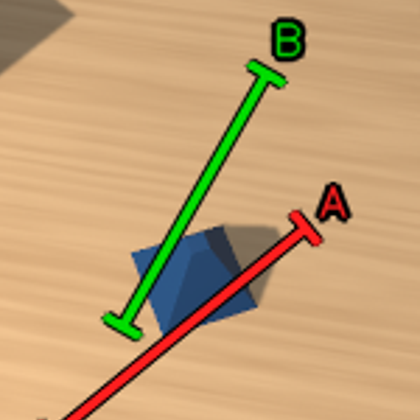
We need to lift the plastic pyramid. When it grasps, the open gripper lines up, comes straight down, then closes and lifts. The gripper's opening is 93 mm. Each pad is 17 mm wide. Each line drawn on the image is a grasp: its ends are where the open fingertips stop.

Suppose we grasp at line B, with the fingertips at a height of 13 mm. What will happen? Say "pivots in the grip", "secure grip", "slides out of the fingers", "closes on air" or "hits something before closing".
slides out of the fingers
